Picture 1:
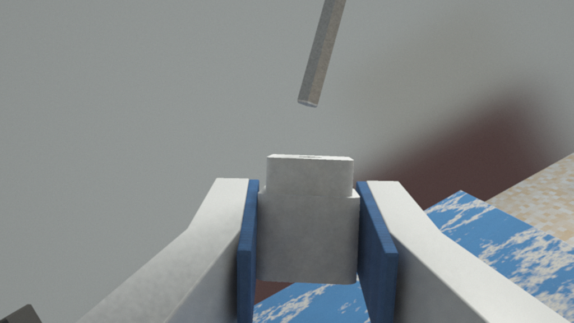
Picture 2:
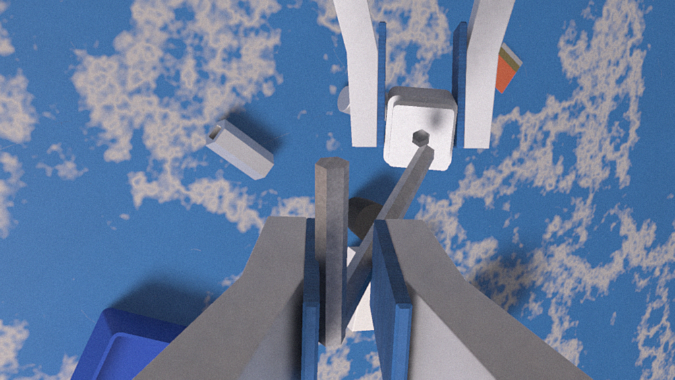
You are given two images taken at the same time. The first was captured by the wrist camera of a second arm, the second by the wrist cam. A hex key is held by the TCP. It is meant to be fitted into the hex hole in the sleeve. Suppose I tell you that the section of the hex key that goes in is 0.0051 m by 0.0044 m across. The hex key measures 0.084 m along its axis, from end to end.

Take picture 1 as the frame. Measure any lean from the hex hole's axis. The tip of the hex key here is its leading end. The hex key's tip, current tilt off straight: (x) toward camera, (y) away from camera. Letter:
x

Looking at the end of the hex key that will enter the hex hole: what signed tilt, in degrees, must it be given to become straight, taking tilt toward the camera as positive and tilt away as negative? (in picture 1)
-7°

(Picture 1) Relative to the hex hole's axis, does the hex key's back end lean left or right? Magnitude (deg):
right, 13°

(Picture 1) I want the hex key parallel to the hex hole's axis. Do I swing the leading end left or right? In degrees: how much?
right, 13°

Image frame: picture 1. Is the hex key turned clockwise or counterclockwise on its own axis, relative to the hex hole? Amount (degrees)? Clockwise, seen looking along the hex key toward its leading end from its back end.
counterclockwise, 2°

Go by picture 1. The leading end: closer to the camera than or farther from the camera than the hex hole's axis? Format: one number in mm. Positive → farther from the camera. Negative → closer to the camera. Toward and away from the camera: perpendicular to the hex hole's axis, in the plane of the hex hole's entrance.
1.3

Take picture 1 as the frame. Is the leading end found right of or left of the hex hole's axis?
left

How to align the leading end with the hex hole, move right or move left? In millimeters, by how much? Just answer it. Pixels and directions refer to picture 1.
right, 1.1 mm
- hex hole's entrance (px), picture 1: (310, 157)
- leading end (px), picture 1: (306, 104)
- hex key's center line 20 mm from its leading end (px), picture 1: (331, 14)
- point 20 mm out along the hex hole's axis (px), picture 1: (314, 61)
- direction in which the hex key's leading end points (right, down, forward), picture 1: [-0.26, 0.96, -0.06]
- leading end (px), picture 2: (426, 152)
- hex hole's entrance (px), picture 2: (420, 138)
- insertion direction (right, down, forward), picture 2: [0.08, -0.31, 0.95]
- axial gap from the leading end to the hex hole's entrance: 11.0 mm
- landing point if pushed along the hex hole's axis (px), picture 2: (424, 142)
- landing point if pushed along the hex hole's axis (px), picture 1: (305, 156)

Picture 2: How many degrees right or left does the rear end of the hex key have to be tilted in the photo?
13° right.

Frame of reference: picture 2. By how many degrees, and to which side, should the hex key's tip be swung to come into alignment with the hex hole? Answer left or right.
13 degrees, left

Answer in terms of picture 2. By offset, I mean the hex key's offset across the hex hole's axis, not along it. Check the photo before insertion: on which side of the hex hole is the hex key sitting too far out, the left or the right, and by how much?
The right, 1.1 mm

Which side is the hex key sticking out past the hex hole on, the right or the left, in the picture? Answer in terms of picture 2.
right
